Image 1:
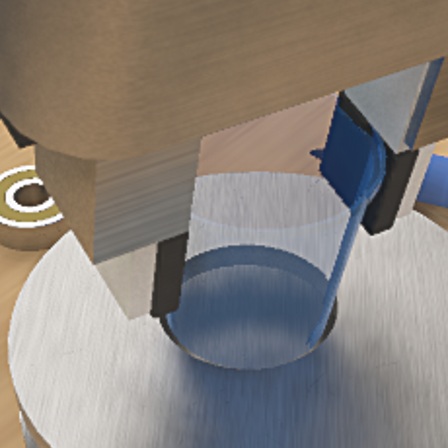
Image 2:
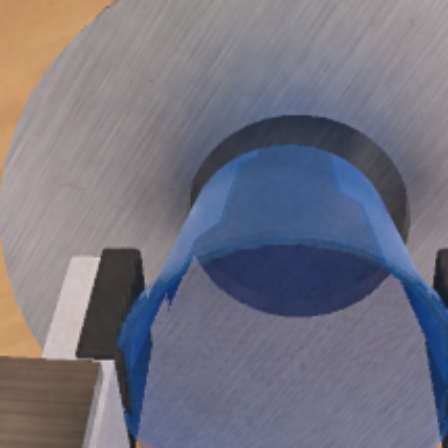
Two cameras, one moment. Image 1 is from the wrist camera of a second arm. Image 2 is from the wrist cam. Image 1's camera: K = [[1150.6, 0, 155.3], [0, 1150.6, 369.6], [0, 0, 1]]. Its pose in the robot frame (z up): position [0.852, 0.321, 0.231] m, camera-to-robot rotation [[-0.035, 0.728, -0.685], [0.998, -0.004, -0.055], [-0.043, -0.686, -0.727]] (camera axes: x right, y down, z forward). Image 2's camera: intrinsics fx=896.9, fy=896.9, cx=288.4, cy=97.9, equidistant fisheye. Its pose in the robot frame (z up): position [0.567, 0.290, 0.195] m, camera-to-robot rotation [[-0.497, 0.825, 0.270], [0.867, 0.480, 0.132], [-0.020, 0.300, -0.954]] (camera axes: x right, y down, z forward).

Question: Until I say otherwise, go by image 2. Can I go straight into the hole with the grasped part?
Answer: No. Swing the grasped part's back end 2.7 degrees toward the camera, pivoting on its leading end. Shift the grasped part 2.8 mm toward the camera. Then slide it straight in.
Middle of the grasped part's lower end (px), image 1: (246, 309)
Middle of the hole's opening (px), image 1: (246, 303)
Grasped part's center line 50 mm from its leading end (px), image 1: (258, 150)
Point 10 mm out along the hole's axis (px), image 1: (247, 274)
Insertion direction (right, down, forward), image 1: [0.04, 0.69, 0.73]
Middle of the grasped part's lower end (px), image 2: (288, 235)
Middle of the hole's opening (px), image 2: (298, 221)
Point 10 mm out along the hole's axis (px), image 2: (297, 243)
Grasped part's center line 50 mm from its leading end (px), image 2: (288, 388)
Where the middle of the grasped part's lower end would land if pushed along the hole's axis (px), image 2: (289, 233)
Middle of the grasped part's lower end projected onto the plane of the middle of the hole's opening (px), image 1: (246, 312)
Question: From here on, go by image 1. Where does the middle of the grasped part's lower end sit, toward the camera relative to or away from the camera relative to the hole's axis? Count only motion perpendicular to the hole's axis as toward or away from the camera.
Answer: Toward
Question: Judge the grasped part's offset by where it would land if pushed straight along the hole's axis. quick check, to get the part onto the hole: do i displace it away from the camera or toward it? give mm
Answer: away from the camera, 3.3 mm
